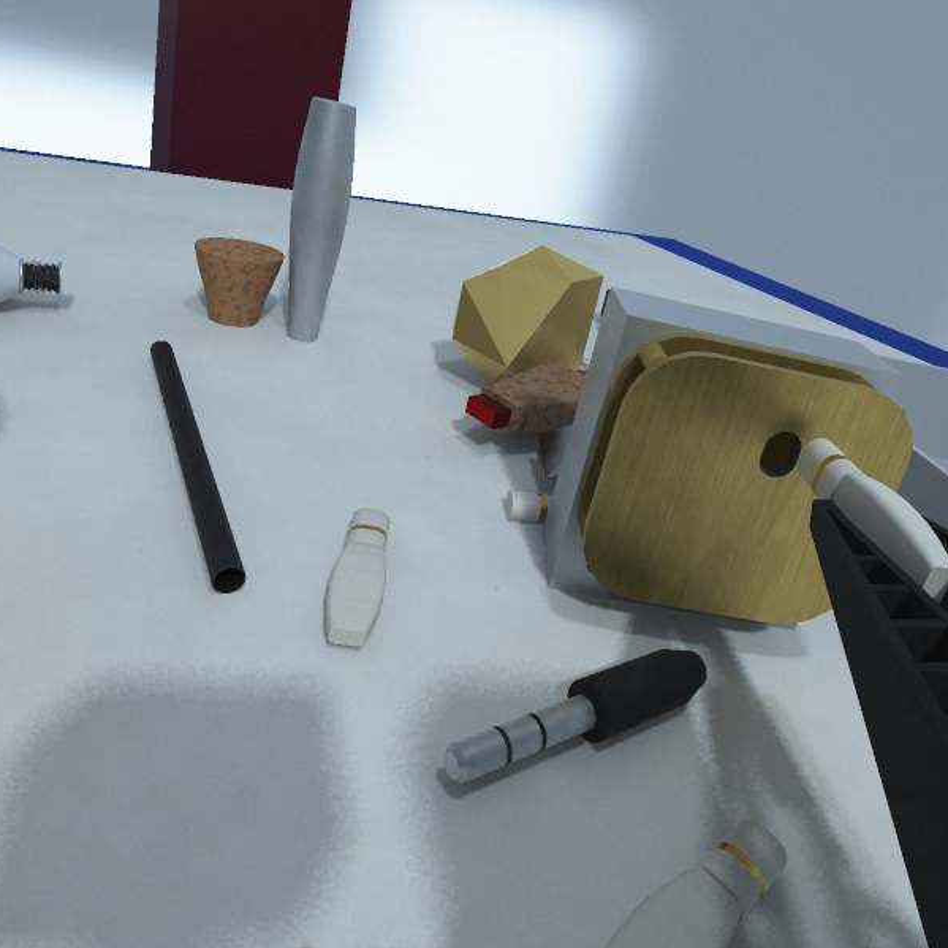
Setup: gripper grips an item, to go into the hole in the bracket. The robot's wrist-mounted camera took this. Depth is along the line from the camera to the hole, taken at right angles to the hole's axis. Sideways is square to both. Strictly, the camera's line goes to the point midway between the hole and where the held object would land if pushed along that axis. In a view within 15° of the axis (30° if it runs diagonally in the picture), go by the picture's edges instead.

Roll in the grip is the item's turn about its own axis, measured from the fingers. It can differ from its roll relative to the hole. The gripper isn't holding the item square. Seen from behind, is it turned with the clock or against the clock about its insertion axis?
It's turned with the clock.
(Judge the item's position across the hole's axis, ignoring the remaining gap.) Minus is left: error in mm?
5 mm
